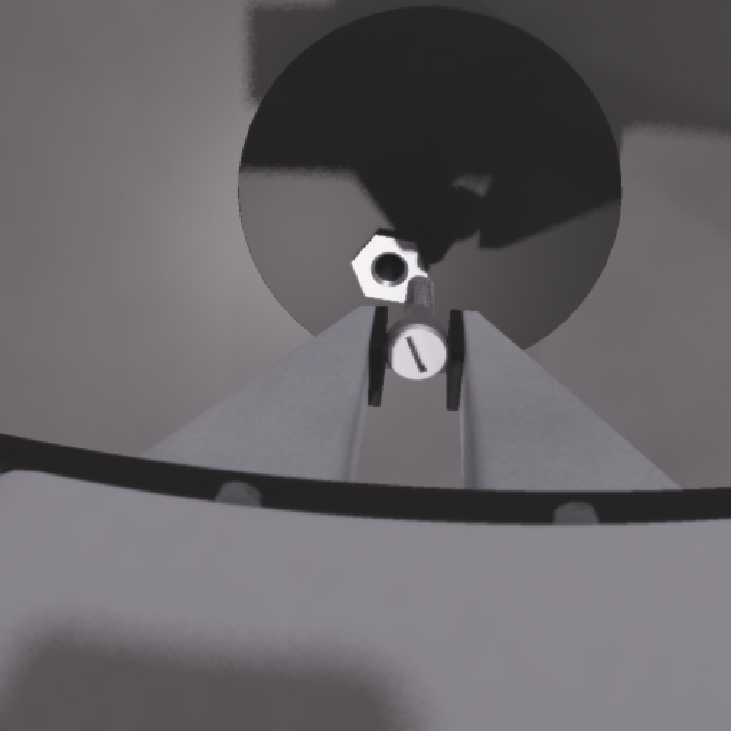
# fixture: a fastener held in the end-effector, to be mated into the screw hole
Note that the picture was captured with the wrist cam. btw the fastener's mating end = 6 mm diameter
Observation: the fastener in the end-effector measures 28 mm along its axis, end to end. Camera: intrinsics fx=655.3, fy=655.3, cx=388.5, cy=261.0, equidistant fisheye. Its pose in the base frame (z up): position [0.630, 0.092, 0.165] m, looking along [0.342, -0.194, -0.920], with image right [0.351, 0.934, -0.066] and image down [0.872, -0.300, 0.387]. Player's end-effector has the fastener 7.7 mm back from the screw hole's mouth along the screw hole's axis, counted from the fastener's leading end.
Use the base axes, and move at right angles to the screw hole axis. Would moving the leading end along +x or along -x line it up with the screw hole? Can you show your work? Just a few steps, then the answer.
Move right ≈ -7.0 mm, along [0.43, 0.90, 0.00]
Move to the far side ≈ 0.1 mm, along [0.90, -0.43, 0.00]
x: -7.0 × 0.43 + 0.1 × 0.9 = -2.9 mm
So: -x
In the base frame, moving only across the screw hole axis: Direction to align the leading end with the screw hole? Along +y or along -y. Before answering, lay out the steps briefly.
Move right ≈ -7.0 mm, along [0.43, 0.90, 0.00]
Move to the far side ≈ 0.1 mm, along [0.90, -0.43, 0.00]
y: -7.0 × 0.9 + 0.1 × -0.43 = -6.3 mm
So: -y
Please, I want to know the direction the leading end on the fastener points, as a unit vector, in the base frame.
[0.00, 0.00, -1.00]
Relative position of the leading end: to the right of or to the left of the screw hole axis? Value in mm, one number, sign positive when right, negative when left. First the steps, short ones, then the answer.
Leading end at (419, 286), screw hole at (389, 269)
Gap along the axis ≈ 7.7 mm
Pushed straight in, it lands at (420, 272)
Its miss has a component of 31.2 px right
Scale that way ≈ 4.44 px/mm
Offset = 31.2 / 4.44 = 7.0 mm
So: 7.0
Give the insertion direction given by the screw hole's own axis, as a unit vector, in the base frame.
[0.00, 0.00, -1.00]
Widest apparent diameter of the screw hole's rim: 30 px
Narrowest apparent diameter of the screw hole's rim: 27 px
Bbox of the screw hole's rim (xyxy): [374, 255, 404, 283]
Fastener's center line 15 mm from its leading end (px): (418, 319)
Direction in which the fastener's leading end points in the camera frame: [0.06, -0.38, 0.92]
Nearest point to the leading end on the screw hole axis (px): (387, 284)
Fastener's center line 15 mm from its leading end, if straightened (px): (417, 319)
